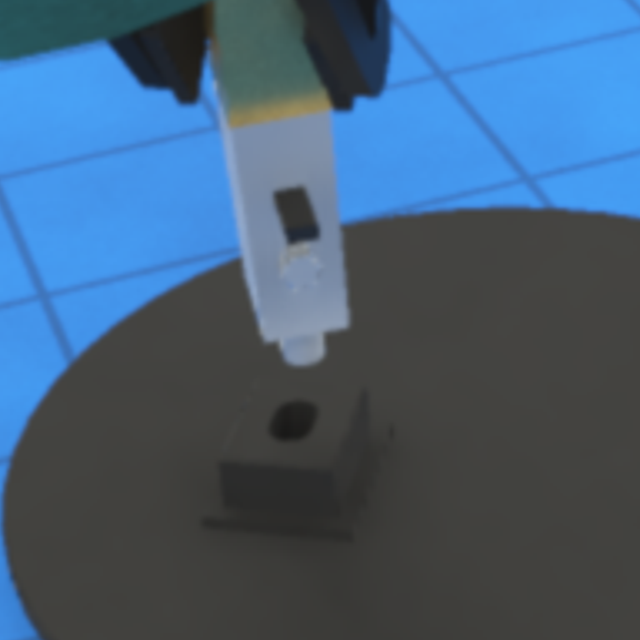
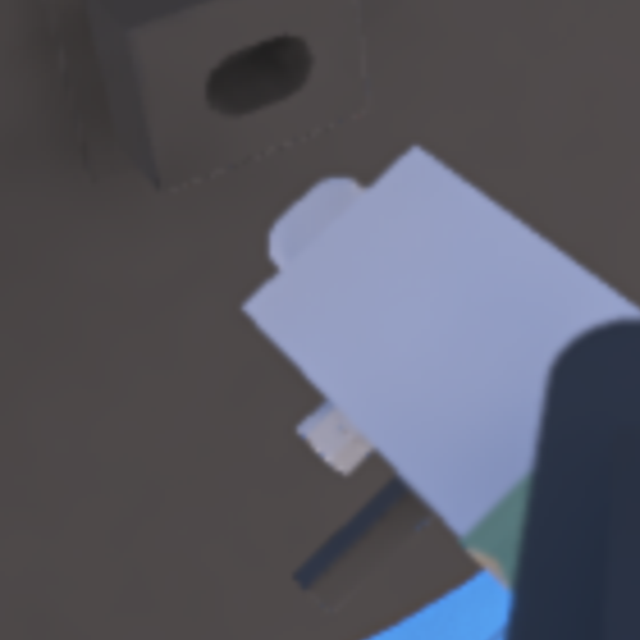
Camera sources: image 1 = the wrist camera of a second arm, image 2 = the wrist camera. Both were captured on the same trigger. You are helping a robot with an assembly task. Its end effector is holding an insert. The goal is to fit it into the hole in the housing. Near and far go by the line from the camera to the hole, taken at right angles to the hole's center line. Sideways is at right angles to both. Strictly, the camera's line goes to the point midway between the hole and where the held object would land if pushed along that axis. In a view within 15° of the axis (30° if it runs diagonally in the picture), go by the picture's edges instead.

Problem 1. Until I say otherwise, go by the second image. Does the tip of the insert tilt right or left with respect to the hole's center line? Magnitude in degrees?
Left, 3°
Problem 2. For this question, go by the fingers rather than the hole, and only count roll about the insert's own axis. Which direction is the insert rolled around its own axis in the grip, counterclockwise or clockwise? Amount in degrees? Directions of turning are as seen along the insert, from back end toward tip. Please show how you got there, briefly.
Across its tip, its midline runs from [272, 259] to [354, 183]
Square in the fingers, that would run from [264, 243] to [361, 199]
So it's rolled about 24° counterclockwise
=> Counterclockwise, 24°
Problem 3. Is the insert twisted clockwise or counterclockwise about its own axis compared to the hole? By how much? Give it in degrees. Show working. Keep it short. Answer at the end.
Across its tip, its midline runs from [272, 259] to [354, 183]
Matched to the hole, that would run from [264, 243] to [361, 199]
So it's rolled about 24° counterclockwise
=> Counterclockwise, 24°
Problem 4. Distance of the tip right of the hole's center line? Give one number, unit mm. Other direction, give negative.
-3.9
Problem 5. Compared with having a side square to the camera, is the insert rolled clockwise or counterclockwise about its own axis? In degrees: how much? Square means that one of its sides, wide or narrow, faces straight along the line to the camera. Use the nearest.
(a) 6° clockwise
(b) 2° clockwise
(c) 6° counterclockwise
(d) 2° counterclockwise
a
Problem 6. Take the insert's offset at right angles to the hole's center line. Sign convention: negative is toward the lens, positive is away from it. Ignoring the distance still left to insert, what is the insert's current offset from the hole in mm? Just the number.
1.0
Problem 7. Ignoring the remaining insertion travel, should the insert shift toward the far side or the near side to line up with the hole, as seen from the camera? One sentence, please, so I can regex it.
It should shift toward the near side.
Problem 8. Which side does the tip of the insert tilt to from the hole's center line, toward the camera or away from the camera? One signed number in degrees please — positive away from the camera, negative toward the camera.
1
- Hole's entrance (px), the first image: [293, 420]
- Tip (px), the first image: [302, 348]
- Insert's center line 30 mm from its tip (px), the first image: [266, 67]
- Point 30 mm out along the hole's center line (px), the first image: [267, 165]
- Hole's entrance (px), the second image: [259, 76]
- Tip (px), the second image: [313, 221]
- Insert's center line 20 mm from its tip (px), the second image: [509, 394]
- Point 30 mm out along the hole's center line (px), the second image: [529, 340]
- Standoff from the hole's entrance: 11.2 mm
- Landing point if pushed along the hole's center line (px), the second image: [223, 128]
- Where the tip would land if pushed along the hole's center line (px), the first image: [311, 439]
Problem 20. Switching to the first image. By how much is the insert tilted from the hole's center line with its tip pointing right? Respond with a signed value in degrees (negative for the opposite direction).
2
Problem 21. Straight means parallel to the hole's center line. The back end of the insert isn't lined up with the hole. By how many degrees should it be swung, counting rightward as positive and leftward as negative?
+2°
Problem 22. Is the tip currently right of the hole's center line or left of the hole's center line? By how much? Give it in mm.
Right, 1.7 mm
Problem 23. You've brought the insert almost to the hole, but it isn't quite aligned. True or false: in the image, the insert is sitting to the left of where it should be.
False
